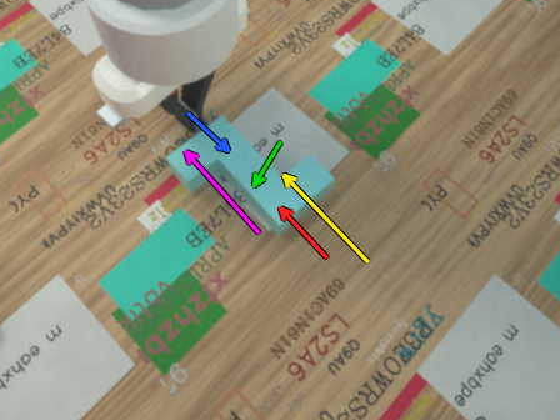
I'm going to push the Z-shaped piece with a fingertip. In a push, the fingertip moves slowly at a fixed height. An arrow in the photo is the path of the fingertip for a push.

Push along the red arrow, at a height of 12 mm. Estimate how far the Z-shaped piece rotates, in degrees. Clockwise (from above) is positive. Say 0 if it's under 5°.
0
